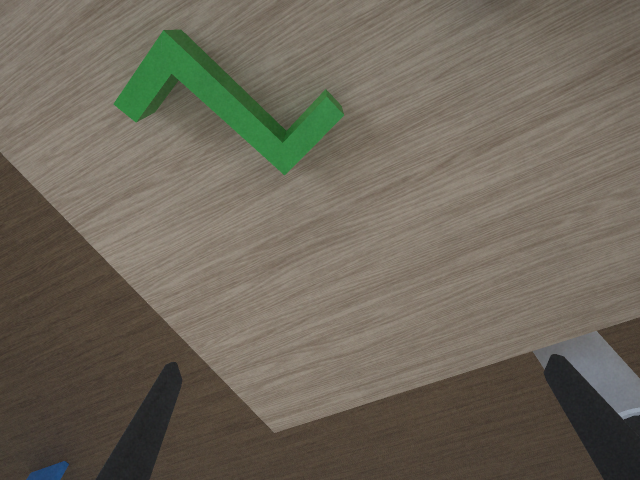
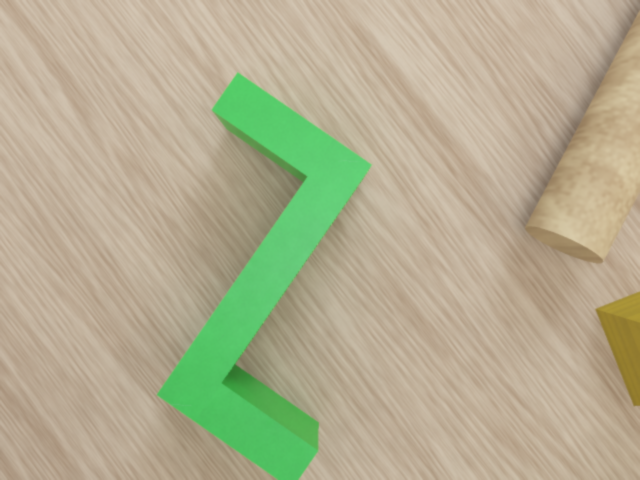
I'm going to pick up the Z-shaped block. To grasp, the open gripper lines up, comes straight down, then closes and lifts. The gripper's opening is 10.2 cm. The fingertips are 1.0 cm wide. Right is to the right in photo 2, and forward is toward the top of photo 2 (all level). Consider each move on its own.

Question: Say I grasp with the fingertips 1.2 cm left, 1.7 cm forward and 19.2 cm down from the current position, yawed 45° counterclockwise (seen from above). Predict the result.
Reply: The fingers miss it, and close on air.

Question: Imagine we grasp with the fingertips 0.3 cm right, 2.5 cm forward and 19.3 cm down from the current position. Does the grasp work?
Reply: No.

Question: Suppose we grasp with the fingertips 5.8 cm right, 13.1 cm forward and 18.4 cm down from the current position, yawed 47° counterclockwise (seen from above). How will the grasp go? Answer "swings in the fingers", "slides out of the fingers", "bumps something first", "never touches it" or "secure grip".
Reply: never touches it
